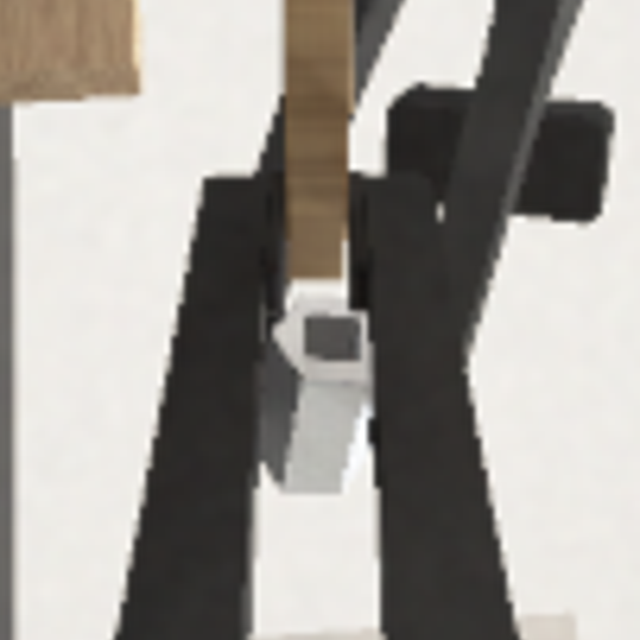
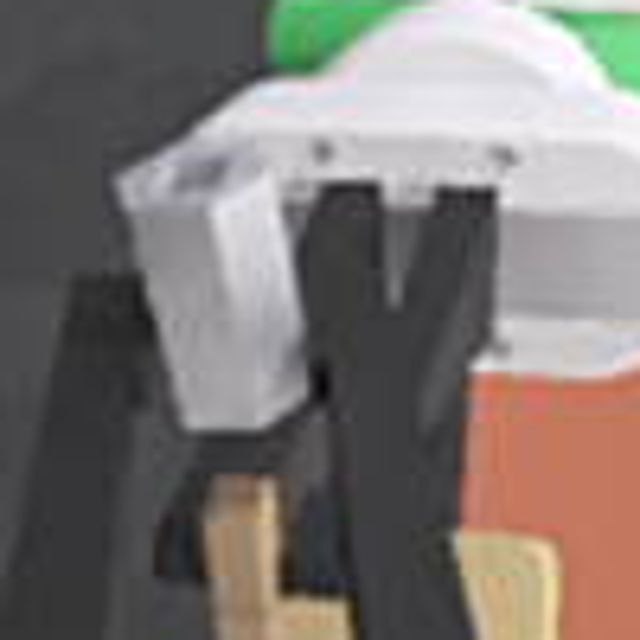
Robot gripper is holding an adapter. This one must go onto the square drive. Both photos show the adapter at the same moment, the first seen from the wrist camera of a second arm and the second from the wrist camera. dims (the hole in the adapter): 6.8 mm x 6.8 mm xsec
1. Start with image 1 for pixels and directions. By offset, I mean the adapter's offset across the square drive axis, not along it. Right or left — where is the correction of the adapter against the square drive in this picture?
Left

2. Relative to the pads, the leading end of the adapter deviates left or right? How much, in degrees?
Right, 11 deg
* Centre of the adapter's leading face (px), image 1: (333, 337)
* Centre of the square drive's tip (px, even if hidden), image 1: (316, 263)
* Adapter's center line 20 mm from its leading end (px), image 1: (313, 433)
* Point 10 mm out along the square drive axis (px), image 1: (316, 319)
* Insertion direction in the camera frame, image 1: [0.00, -0.65, -0.76]
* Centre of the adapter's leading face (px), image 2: (242, 390)
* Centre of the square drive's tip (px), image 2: (236, 494)
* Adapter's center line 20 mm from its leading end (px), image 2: (201, 213)
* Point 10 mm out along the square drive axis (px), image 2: (228, 419)
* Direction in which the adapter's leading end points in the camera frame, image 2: [0.19, 0.85, 0.49]
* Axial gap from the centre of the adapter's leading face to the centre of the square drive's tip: 14 mm
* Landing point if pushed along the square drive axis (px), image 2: (253, 498)
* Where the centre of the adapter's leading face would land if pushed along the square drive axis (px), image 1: (334, 261)
